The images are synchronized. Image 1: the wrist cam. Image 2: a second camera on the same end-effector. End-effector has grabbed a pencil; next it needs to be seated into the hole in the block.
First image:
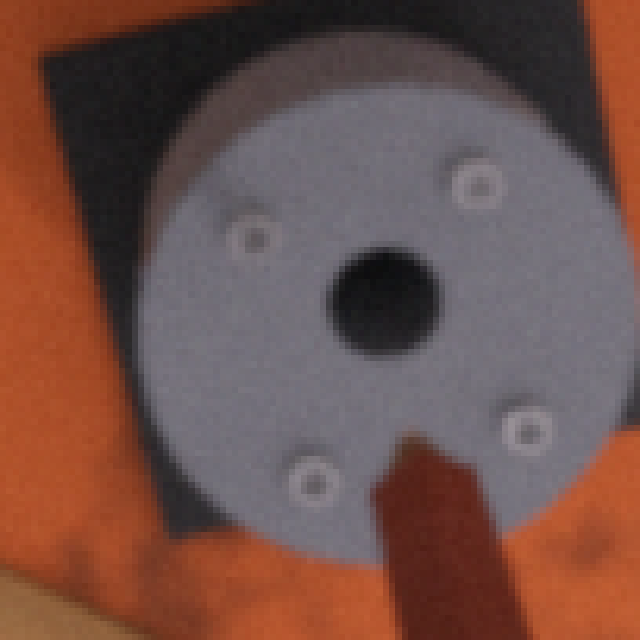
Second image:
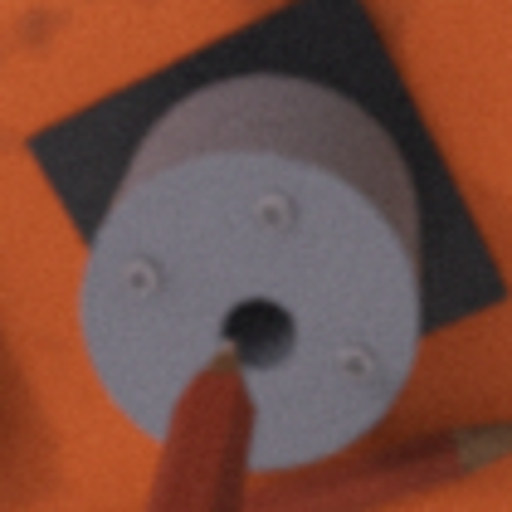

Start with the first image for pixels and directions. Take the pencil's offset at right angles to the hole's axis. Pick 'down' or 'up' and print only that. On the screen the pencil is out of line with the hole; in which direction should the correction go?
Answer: up
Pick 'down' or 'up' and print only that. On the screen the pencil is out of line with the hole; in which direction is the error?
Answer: down
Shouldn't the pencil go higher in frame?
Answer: Yes
